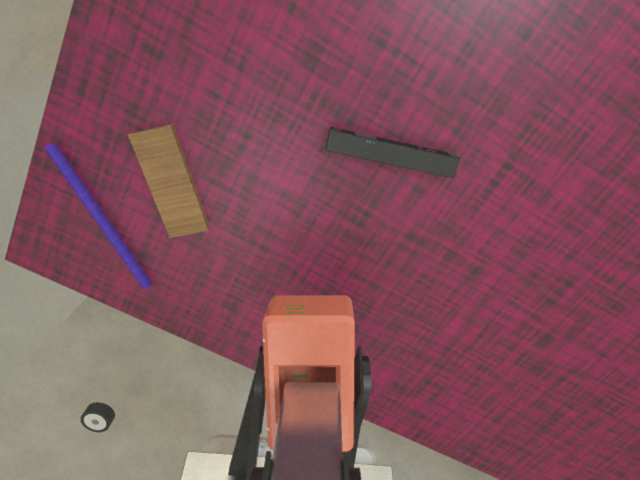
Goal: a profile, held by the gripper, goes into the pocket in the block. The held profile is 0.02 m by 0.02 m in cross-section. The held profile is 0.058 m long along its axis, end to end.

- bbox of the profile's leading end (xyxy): [284, 382, 340, 428]
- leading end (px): (312, 406)
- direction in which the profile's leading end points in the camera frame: [0.01, -0.29, 0.96]

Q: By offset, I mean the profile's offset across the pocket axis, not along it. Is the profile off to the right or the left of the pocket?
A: It's off to the right.

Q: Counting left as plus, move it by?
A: 2.3 mm

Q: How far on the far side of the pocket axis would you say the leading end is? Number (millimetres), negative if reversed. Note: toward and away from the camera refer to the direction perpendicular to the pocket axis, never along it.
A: 3.0

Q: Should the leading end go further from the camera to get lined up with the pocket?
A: no

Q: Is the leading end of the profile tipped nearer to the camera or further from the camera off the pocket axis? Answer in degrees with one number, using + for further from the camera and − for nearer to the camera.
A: -2.8
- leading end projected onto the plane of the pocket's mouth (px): (312, 402)
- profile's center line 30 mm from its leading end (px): (308, 470)
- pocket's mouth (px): (307, 394)

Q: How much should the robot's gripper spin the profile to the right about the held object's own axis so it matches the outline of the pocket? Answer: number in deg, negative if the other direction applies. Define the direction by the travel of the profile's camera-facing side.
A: 0.0

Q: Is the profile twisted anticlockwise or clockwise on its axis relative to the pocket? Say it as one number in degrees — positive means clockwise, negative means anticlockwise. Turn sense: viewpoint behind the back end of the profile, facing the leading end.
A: 0.0

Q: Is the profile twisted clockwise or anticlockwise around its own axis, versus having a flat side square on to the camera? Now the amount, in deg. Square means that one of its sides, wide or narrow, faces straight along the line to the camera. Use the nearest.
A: anticlockwise, 3.8°
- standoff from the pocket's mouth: 2.2 mm

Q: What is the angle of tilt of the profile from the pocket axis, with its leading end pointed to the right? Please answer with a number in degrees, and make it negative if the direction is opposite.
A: -0.4

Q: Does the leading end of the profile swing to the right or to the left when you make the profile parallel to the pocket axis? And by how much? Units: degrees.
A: right, 0.4°
